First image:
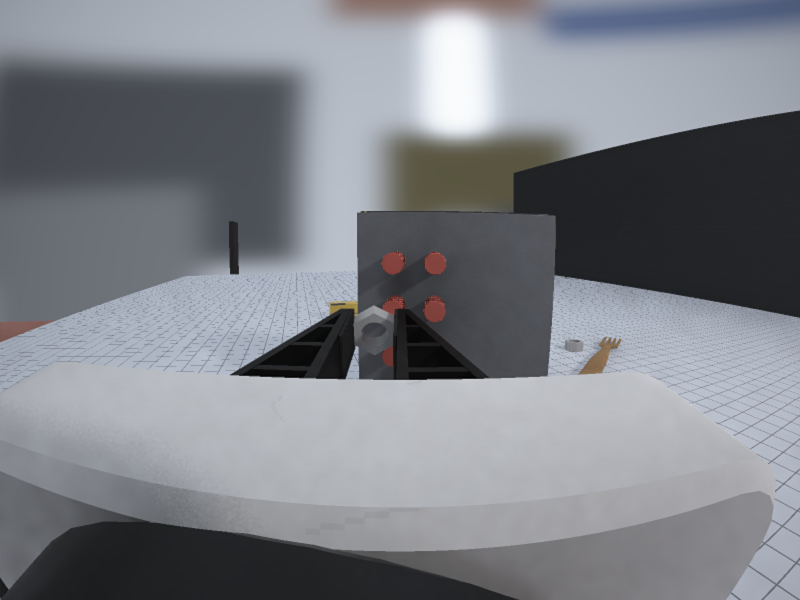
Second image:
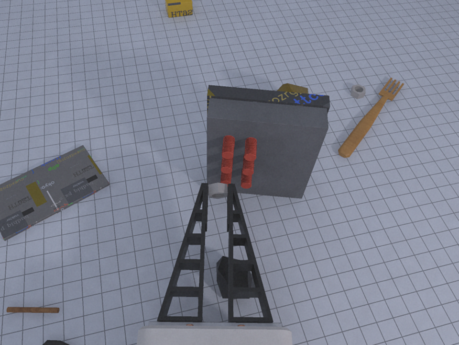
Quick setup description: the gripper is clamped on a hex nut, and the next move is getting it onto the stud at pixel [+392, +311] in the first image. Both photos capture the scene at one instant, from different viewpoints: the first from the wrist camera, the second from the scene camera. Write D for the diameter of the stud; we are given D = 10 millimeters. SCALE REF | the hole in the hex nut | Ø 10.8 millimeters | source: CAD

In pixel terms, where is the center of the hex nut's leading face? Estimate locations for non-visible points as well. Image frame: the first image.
(374,325)

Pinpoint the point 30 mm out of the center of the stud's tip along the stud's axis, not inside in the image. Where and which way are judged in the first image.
(384,324)

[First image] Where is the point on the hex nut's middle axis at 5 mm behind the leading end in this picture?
(374,330)

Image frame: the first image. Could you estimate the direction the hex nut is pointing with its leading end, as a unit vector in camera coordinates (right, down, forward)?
[-0.06, -0.36, 0.93]

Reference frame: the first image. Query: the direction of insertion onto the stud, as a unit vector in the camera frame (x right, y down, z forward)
[0.08, -0.14, 0.99]

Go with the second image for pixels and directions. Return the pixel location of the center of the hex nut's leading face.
(217,186)

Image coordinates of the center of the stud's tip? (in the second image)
(226,170)

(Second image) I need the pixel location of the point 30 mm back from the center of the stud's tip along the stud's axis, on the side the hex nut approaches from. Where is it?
(223,200)

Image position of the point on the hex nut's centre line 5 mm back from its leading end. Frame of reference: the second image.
(217,191)

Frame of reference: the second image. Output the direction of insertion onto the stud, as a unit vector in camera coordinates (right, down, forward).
[0.08, -0.82, 0.57]

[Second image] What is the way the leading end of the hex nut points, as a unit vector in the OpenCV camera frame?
[-0.05, -0.93, 0.37]

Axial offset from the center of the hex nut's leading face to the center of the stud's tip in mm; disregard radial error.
14.2 mm

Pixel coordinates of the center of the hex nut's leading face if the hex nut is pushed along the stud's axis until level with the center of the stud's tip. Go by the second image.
(219,172)

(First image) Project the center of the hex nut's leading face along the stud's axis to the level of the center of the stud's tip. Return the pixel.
(378,319)

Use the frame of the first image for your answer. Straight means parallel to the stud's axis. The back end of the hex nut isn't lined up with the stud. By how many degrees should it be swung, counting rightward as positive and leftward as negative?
-8°

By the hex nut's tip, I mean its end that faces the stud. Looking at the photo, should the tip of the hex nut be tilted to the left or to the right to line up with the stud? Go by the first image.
To the right.

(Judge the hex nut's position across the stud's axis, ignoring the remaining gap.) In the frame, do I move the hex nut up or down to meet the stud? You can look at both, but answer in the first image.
up

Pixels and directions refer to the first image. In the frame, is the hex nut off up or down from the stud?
down

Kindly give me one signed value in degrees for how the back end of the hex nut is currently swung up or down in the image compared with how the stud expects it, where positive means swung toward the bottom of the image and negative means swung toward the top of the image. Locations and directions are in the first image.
+13°

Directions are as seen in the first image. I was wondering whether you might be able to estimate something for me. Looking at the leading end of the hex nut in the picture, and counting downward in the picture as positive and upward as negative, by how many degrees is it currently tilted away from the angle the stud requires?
-13°

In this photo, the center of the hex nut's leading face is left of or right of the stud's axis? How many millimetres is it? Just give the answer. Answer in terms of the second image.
left, 6.1 mm
